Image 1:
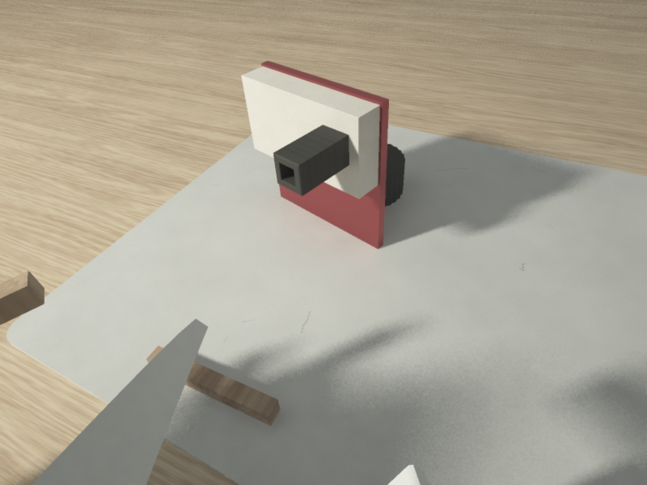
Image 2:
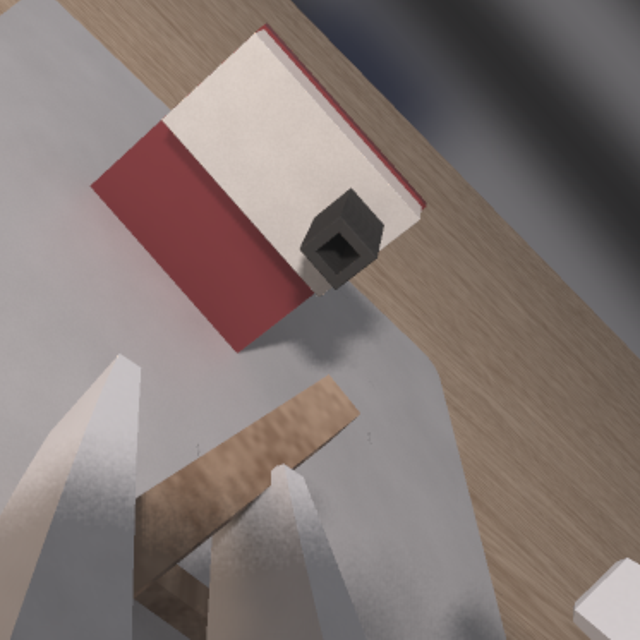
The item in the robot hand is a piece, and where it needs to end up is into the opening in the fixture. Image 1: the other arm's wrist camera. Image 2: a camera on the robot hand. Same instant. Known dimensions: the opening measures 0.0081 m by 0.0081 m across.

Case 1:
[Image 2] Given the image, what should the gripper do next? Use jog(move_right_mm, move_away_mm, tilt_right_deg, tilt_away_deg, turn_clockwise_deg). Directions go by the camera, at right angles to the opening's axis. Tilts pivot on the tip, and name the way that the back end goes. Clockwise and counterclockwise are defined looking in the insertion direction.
jog(-6.6, 10.2, 20, 4, 7)

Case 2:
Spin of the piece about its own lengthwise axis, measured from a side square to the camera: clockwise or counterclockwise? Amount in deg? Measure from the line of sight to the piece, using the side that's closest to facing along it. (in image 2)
5.7° counterclockwise
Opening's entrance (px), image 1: (287, 175)
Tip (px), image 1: (37, 286)
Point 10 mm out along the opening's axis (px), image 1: (267, 186)
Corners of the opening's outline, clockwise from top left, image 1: (278, 162), (293, 169), (295, 187), (281, 180)
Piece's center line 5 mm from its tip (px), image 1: (18, 295)
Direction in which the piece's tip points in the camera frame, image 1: [0.86, -0.45, 0.23]
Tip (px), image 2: (330, 407)
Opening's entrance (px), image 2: (337, 254)
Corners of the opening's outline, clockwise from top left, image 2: (315, 251), (339, 232), (360, 256), (336, 275)
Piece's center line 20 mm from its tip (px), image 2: (264, 454)
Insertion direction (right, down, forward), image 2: [0.24, -0.19, 0.95]
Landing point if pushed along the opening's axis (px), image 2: (373, 225)
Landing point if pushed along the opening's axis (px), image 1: (283, 147)

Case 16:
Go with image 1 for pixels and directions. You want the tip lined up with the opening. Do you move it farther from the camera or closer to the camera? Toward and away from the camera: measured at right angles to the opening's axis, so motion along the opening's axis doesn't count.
Farther

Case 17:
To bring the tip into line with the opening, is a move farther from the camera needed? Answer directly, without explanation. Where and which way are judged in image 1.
Yes
